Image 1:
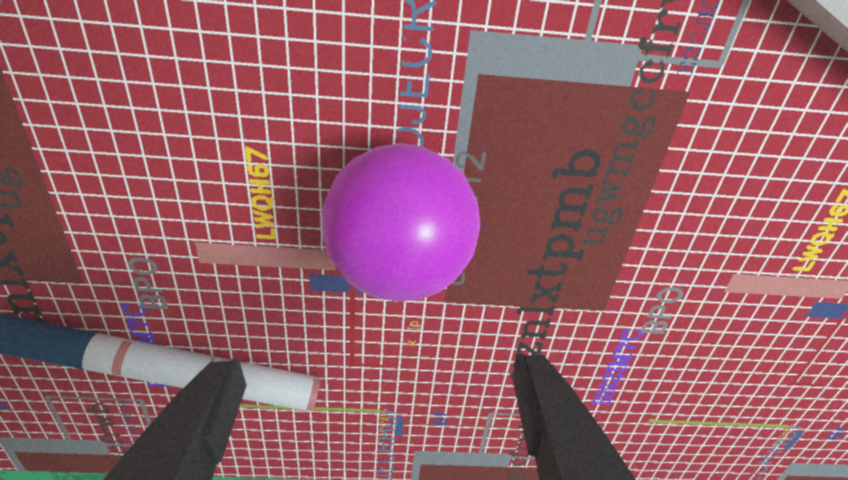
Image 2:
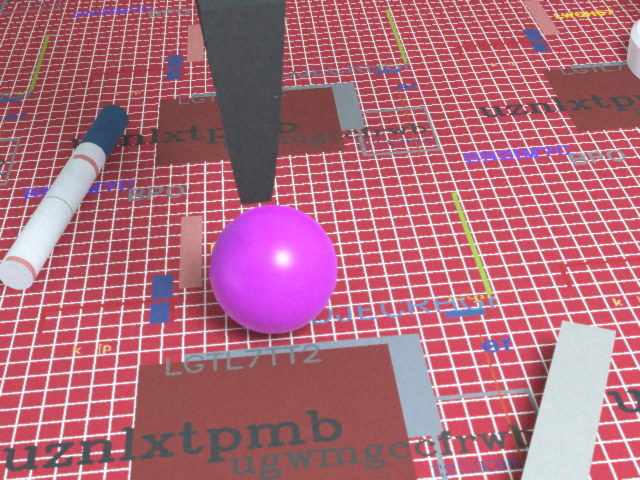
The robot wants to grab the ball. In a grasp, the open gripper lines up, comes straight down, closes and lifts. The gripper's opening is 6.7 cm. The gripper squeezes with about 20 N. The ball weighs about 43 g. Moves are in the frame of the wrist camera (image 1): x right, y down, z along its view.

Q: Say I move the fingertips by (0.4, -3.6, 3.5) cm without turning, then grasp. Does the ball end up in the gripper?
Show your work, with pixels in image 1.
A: Open fingertips: (295, 229) and (505, 225)
Their height above the table: 3.1 cm
Way in: clear.
The fingers overlap it by 2.0 cm from their tips.
Width at the pads: 4.9 cm
Once gripped, the pads press on it about 10° from head-on.
Weight: about 43 g
Center of mass: (401, 222), 0.2 cm horizontally from the middle of where it's gripped
The pads can hold that.
Answer: Yes
